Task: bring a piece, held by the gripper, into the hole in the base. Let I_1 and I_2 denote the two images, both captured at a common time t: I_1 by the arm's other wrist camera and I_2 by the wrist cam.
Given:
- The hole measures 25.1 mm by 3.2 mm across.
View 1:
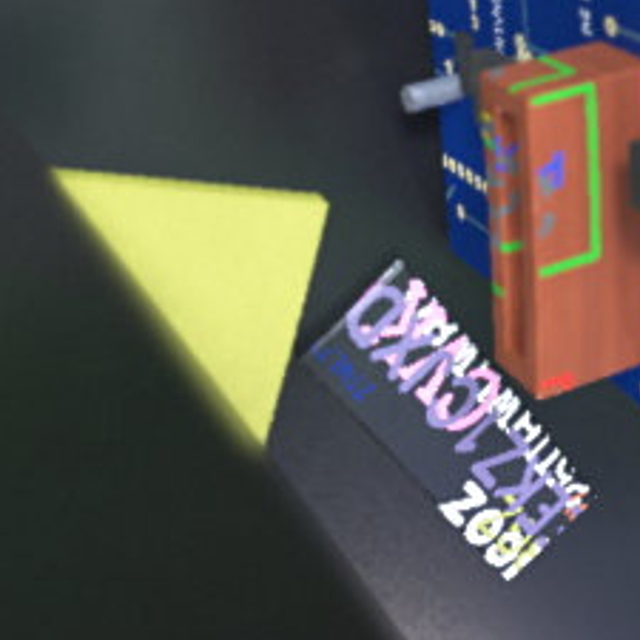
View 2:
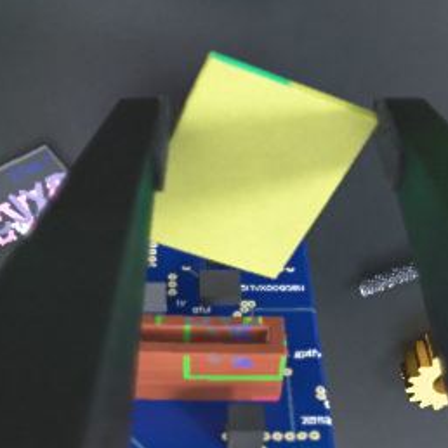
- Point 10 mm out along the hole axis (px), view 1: (418, 268)
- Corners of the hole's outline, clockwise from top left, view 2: (124, 325), (268, 328), (269, 341), (123, 339)
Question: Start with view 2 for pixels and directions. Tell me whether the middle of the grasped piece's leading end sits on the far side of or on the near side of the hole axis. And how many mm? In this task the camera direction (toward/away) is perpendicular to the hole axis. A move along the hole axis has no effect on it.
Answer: Near side, 4.1 mm
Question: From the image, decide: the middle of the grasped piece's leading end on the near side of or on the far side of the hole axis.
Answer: Near side
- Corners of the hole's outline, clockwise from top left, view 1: (495, 110), (513, 119), (523, 363), (507, 349)
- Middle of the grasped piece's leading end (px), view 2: (201, 252)
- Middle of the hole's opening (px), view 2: (196, 334)
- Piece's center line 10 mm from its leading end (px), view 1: (184, 322)
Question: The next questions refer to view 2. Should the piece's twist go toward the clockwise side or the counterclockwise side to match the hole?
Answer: counterclockwise
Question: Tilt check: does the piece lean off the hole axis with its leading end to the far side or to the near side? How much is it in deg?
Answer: Near side, 1 degree
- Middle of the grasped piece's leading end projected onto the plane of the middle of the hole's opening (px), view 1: (533, 255)
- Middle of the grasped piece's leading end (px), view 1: (291, 328)
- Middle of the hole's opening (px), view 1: (511, 240)
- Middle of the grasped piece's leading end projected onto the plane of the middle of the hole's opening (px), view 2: (196, 352)
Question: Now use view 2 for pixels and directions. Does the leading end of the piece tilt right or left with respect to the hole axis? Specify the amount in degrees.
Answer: Left, 20 degrees
